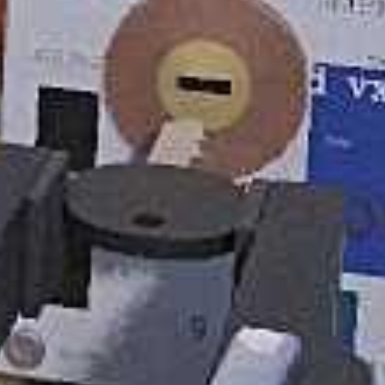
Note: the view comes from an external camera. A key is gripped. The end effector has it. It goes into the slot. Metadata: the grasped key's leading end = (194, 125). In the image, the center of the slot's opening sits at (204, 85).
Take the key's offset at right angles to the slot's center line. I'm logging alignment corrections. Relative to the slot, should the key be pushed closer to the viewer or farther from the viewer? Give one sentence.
It should be pushed closer to the viewer.
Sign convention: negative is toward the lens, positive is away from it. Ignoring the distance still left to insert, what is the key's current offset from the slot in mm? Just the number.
3
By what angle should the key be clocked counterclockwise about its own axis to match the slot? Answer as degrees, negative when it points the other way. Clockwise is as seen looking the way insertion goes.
0.0
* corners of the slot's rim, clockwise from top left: (177, 74), (231, 81), (230, 95), (176, 89)
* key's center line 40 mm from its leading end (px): (144, 239)
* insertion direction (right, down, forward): [0.25, -0.18, 0.95]
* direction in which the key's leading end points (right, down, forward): [0.27, -0.19, 0.94]
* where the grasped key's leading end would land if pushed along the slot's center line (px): (203, 104)
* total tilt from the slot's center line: 1.3 degrees
